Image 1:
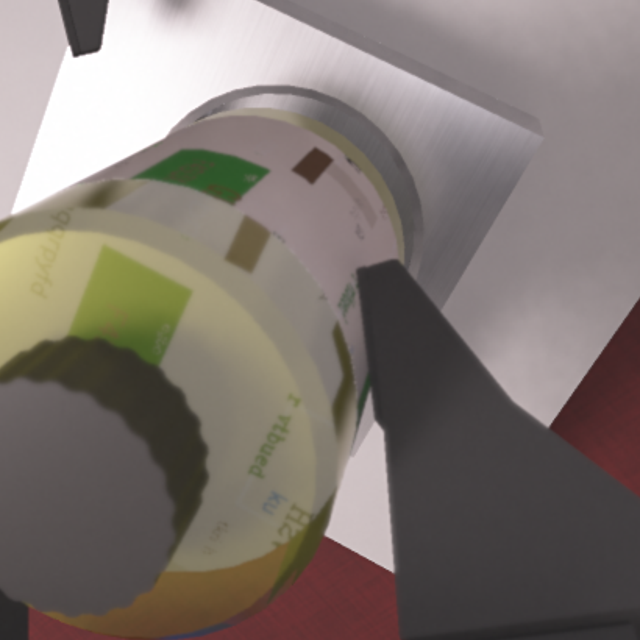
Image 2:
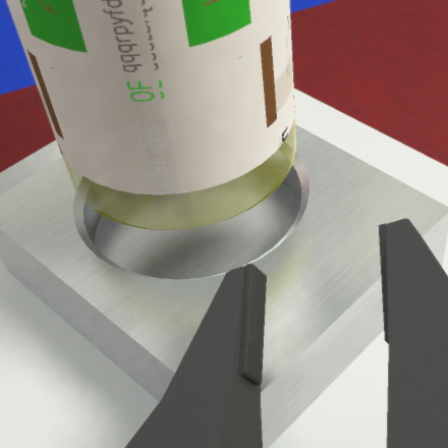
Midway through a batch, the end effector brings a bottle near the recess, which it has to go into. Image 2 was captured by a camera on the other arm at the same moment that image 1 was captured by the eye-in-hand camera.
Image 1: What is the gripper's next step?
It's lined up and straight, so guide it straight in.
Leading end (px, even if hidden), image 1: (260,249)
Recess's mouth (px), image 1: (273,234)
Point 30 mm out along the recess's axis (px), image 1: (236,277)
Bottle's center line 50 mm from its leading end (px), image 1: (183,341)
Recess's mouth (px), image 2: (192,190)
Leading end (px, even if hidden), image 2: (185,154)
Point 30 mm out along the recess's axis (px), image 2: (174,93)
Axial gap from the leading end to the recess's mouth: 12 mm
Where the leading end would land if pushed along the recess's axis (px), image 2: (191,190)
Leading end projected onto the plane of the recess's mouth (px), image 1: (274,234)
